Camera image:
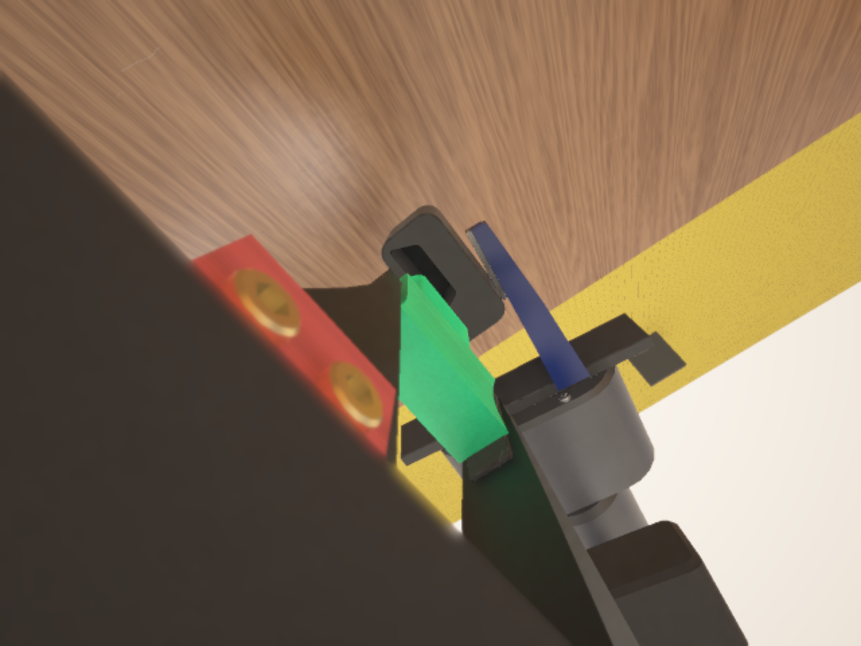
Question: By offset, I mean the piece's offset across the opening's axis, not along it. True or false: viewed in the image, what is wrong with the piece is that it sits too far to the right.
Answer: True
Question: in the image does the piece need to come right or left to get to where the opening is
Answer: left
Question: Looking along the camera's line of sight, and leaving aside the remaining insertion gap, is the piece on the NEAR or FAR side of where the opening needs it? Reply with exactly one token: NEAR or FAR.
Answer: FAR
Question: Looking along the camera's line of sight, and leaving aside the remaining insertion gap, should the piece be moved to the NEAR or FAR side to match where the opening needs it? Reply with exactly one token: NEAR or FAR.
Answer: NEAR
